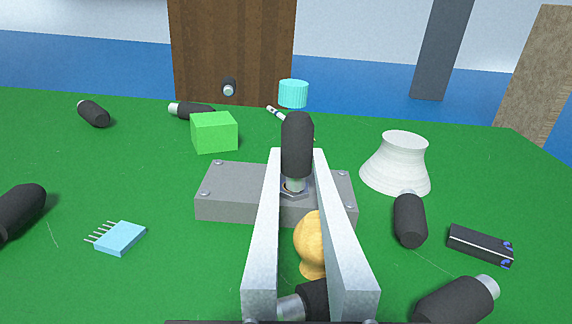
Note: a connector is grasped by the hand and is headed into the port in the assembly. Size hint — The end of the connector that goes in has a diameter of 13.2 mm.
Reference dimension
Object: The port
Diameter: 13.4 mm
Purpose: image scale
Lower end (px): (295, 188)
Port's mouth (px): (293, 186)
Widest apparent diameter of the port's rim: 20 px
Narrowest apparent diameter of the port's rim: 11 px
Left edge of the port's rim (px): (283, 185)
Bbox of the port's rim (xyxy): [283, 181, 303, 192]
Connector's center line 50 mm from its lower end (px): (298, 117)
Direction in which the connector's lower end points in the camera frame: [-0.02, 0.88, 0.48]

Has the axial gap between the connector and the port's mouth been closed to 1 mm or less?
Yes
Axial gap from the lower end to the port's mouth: 0.4 mm
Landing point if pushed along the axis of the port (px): (295, 189)

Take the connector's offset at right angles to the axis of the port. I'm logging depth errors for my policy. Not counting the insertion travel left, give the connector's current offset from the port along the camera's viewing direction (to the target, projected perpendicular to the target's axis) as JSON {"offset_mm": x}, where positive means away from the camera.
{"offset_mm": -3.1}

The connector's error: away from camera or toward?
Toward the camera.

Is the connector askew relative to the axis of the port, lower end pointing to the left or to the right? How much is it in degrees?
Right, 3 deg

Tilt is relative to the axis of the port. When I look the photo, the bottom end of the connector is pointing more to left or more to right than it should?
right
